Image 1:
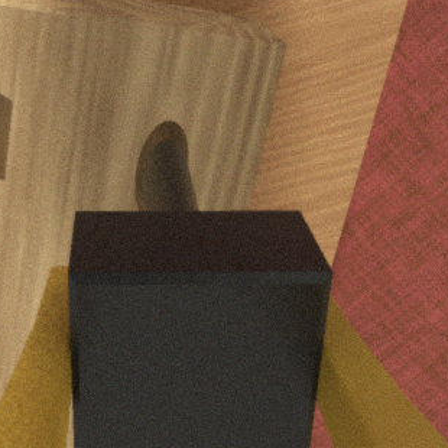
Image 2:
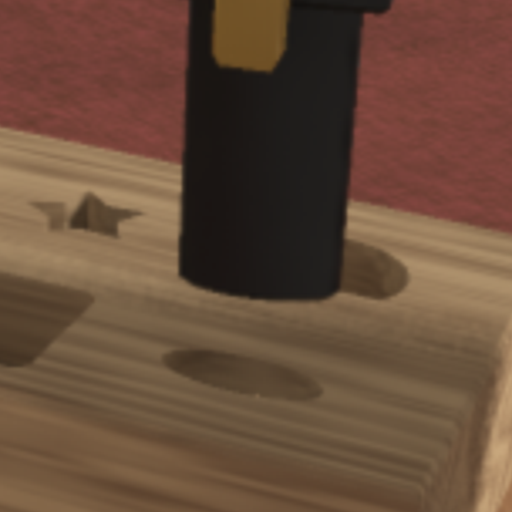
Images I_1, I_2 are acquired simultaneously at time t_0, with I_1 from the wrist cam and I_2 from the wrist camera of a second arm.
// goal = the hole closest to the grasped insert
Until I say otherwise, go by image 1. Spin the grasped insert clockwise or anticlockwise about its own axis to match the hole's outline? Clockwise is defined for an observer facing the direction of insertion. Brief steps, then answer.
Across its tip, its midline runs from (147, 190) to (184, 190)
Matched to the hole, that would run from (147, 187) to (184, 192)
So it's rolled about 9° anticlockwise
So: Clockwise
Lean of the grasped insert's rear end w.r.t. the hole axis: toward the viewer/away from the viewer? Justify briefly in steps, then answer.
If it were straight, the grasped insert would be seen about 20° from end-on
It's seen about 23° from end-on
Its rear end leans 23 - 20 = 3° away from the viewer, so its tip points toward the viewer
So: Away
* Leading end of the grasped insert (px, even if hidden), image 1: (166, 190)
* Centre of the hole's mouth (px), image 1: (161, 172)
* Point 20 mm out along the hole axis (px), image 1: (166, 208)
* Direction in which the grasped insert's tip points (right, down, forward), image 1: [-0.01, -0.42, 0.91]
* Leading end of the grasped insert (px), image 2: (258, 288)
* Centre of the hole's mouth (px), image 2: (241, 374)
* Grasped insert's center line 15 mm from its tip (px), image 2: (265, 177)
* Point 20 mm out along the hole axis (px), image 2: (257, 233)
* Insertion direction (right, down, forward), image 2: [-0.06, 0.87, 0.48]
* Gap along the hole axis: 12.6 mm
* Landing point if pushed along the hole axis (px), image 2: (248, 376)
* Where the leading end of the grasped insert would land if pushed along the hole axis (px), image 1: (162, 168)
